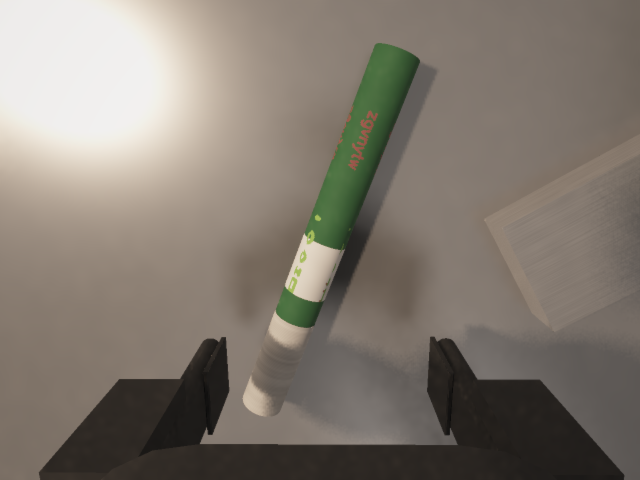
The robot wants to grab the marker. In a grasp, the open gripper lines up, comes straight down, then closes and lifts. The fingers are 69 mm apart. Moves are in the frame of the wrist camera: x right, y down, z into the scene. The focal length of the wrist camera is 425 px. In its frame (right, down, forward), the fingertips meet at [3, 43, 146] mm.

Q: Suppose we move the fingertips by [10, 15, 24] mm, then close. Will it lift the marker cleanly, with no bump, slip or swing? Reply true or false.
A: false

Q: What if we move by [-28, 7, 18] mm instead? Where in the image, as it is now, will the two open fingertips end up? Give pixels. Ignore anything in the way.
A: [166, 369] and [343, 369]

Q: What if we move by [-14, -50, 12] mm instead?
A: [197, 220] and [383, 219]
